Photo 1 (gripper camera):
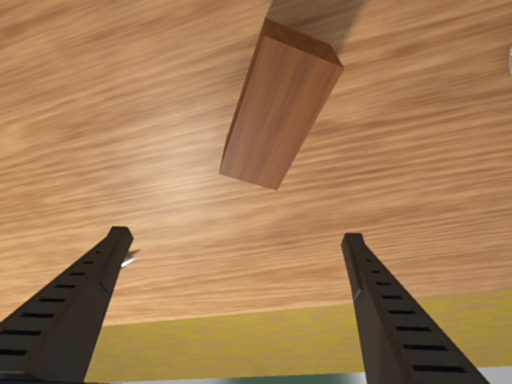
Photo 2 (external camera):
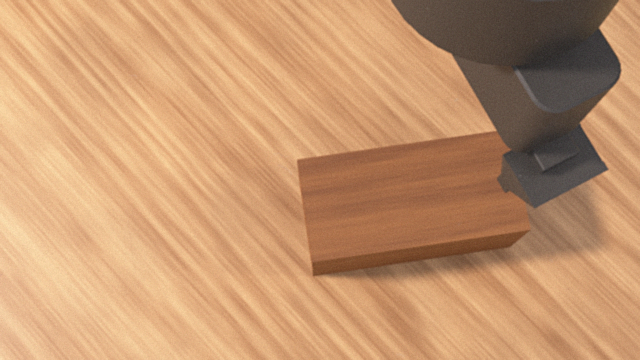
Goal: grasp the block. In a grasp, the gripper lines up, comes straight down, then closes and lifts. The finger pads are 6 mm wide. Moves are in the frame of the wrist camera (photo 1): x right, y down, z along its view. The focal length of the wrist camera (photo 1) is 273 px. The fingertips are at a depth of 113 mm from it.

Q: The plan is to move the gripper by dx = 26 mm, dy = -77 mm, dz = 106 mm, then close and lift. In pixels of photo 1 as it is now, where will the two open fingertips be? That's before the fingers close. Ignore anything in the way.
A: (224, 116) and (333, 119)

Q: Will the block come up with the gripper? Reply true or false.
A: true
